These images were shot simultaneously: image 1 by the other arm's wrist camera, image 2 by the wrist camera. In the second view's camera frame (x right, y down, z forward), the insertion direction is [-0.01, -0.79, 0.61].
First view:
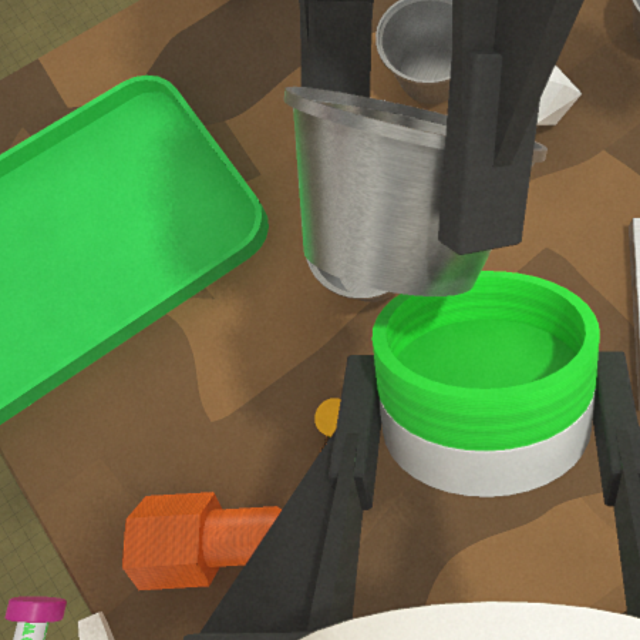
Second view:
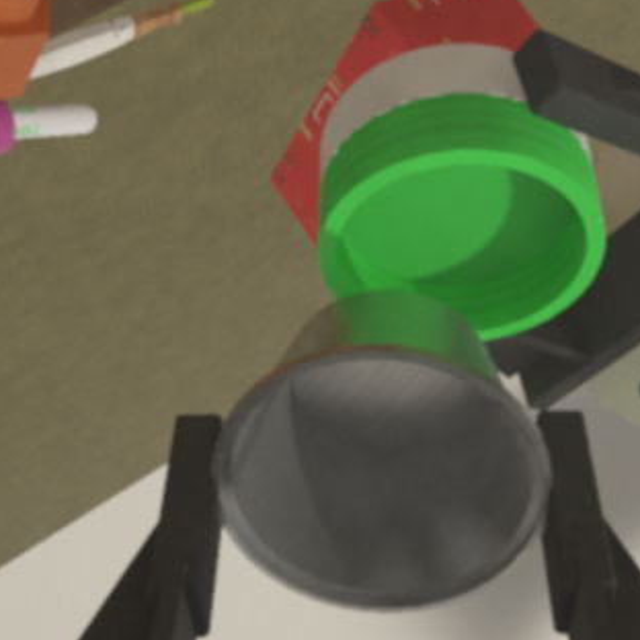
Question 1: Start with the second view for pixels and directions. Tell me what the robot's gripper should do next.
Swing the held pot's back end 2° right and 20° farther from the camera, pivoting on its leading end. Move the held pot 12.2 mm right and 13.0 mm closer to the camera. Then guide it straight in.
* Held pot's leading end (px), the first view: [390, 265]
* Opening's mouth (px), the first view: [485, 326]
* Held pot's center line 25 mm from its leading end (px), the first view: [417, 132]
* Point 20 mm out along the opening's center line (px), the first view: [484, 234]
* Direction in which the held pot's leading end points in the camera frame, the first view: [-0.23, 0.93, 0.30]
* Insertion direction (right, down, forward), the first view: [0.01, 0.84, 0.53]
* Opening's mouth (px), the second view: [460, 256]
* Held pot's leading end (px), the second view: [388, 377]
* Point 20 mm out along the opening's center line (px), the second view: [469, 360]
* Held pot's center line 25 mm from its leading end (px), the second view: [381, 480]
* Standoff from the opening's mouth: 13.1 mm
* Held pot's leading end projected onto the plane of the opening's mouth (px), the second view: [387, 312]
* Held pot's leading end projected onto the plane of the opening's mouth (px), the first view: [396, 323]
